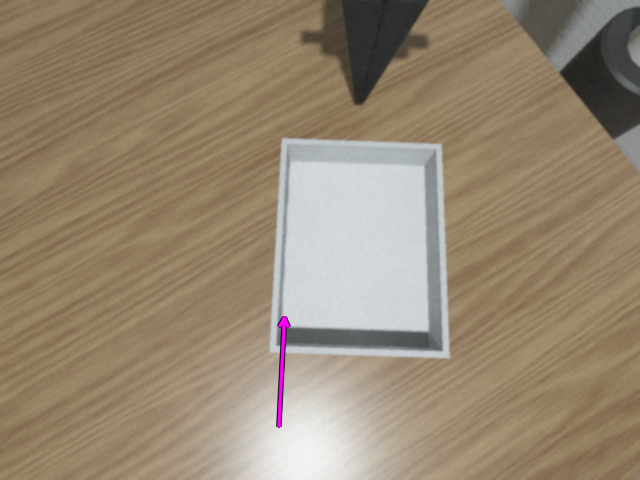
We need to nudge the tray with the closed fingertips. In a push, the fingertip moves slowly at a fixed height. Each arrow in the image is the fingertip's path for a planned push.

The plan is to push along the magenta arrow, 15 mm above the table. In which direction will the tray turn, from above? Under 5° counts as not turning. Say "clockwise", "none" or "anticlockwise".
clockwise
